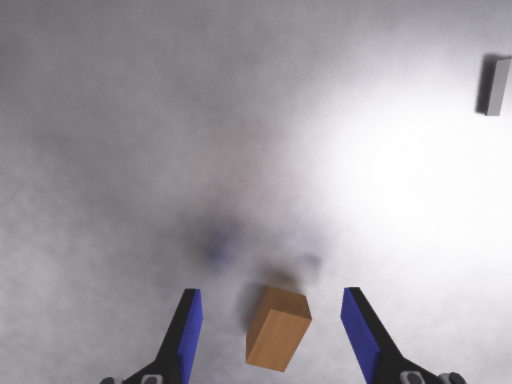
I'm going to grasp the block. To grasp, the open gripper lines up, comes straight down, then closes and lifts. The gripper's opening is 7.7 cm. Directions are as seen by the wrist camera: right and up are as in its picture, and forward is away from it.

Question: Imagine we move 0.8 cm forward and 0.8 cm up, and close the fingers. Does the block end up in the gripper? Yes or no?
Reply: No

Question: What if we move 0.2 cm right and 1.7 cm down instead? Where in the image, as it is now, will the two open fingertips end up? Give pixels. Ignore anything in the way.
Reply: [204, 334] and [344, 333]

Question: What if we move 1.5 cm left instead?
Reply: [174, 303] and [314, 302]

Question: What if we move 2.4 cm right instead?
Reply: [246, 303] and [385, 302]

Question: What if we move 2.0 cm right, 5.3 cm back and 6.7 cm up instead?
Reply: [227, 176] and [449, 175]

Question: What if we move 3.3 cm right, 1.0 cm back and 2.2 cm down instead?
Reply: [262, 355] and [412, 353]
